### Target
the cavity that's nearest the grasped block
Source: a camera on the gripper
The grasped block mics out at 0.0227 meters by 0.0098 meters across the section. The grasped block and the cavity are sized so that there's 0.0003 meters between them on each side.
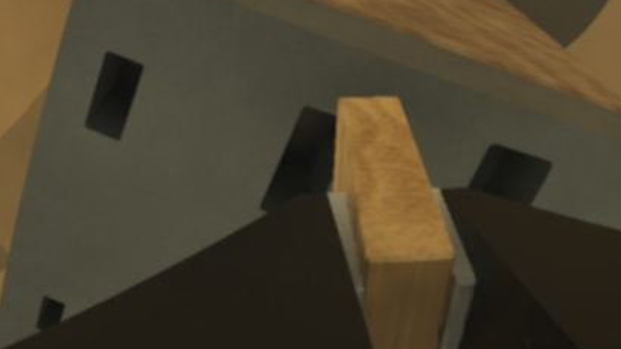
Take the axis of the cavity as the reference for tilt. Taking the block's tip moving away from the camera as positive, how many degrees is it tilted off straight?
-4°
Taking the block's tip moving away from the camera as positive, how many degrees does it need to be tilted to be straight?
4°
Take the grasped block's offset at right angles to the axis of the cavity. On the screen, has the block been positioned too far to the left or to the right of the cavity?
It has been positioned too far to the right.
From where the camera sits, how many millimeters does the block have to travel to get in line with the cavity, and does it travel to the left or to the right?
10 mm, to the left
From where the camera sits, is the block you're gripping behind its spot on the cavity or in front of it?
In front
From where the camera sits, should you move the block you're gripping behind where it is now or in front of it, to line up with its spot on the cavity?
Behind
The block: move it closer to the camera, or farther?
Farther
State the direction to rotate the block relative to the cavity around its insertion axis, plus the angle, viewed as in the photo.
clockwise, 20°
